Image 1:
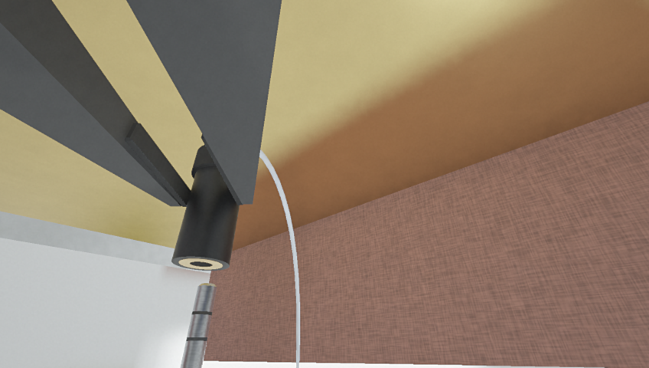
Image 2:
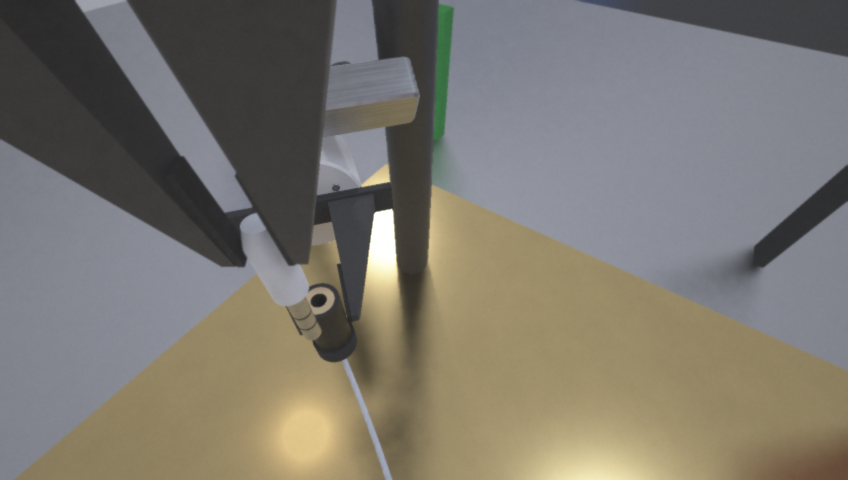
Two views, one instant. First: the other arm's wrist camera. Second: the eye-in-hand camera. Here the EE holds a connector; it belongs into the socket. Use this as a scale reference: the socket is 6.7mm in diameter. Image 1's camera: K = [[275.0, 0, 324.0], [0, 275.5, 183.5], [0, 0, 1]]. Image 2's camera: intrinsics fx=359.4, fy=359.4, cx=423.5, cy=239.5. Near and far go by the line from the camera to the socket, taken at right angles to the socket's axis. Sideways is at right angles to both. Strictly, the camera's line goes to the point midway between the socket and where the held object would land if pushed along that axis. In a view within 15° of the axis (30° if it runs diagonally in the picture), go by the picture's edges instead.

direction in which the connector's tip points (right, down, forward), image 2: [0.00, 0.65, 0.76]
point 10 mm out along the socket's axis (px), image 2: (312, 287)
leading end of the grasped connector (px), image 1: (207, 284)
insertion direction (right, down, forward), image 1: [-0.01, -0.86, 0.51]
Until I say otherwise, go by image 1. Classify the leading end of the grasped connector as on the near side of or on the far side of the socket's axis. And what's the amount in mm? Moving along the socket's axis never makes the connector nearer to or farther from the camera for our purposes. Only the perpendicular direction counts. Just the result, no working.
15.7 mm to the far side
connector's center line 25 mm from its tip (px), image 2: (294, 298)
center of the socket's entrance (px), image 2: (318, 300)
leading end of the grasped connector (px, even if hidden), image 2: (313, 333)
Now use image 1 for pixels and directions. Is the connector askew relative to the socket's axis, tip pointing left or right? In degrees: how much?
0.0°
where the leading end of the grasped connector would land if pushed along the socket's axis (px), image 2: (315, 337)
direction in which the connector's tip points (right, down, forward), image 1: [-0.01, -0.86, 0.51]
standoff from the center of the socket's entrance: 2.9 mm
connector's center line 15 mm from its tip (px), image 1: (198, 332)
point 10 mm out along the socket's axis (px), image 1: (193, 298)
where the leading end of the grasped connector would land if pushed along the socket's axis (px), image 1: (209, 275)
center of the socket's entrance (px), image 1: (201, 264)
